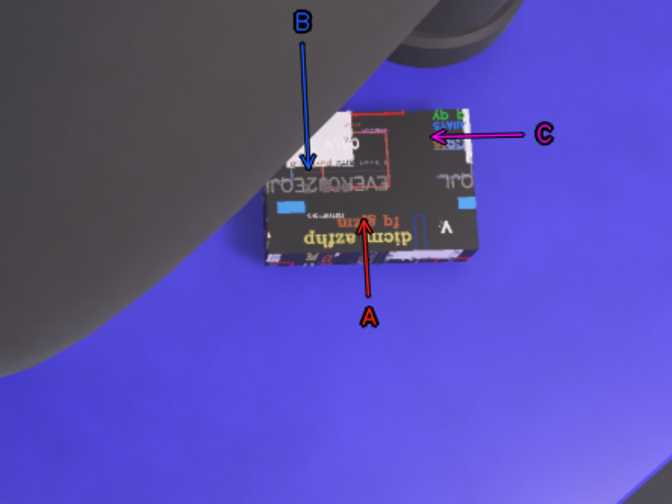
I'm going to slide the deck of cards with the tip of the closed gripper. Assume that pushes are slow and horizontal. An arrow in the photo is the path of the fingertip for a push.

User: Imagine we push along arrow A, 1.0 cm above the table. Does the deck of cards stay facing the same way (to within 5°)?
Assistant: Yes.
